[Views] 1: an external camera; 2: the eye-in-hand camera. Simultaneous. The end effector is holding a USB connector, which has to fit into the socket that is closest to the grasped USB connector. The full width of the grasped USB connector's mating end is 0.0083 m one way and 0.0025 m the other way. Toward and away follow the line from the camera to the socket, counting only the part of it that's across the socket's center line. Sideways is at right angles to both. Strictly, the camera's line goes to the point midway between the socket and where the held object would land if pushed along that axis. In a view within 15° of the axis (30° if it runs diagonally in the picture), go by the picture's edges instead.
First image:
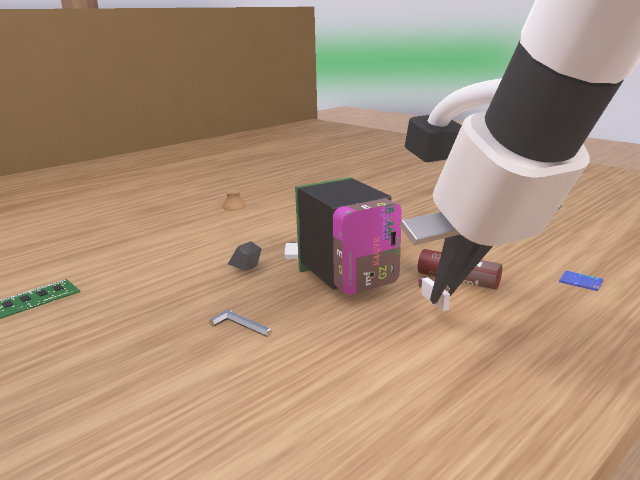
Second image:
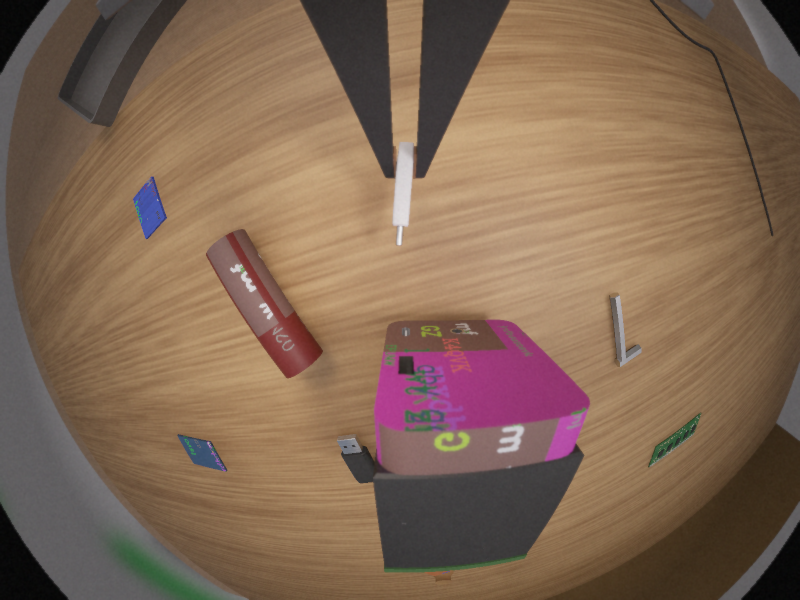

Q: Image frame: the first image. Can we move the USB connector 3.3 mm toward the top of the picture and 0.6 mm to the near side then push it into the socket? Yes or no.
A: No. That move goes the wrong way. Tilt the USB connector's back end 3.0° toward the top of the picture and 3.1° to the far side, pivoting on its tip. Move the USB connector 3.3 mm toward the bottom of the picture and 0.6 mm to the near side. Then push it straight in.
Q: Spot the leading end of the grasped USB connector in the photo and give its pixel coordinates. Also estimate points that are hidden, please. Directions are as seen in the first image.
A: (419, 282)
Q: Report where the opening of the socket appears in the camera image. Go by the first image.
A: (392, 269)
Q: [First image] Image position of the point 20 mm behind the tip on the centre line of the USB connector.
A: (433, 292)
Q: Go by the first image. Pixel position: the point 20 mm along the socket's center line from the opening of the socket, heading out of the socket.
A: (406, 278)
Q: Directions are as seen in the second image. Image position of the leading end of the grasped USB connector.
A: (399, 244)
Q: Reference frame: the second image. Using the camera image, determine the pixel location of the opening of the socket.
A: (405, 331)
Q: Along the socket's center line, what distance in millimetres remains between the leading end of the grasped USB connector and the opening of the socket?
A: 34.4 mm
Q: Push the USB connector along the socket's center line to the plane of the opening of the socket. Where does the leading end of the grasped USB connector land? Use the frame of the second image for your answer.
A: (399, 333)
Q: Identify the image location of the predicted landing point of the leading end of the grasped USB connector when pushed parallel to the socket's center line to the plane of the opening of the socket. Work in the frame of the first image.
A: (394, 266)
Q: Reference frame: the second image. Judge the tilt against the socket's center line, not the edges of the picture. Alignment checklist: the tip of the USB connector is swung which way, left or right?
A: left
